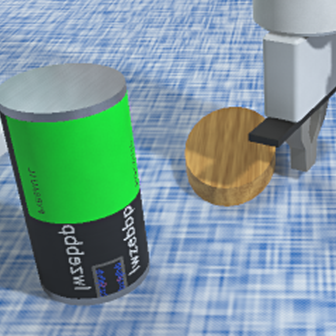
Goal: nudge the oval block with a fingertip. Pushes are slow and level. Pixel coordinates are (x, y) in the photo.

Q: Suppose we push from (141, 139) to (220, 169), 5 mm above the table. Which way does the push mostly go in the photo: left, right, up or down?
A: right

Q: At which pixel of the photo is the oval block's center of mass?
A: (231, 151)

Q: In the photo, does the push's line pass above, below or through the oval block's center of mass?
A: Below it

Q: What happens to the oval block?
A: It slides, and turns counterclockwise by about 25° (seen from above).
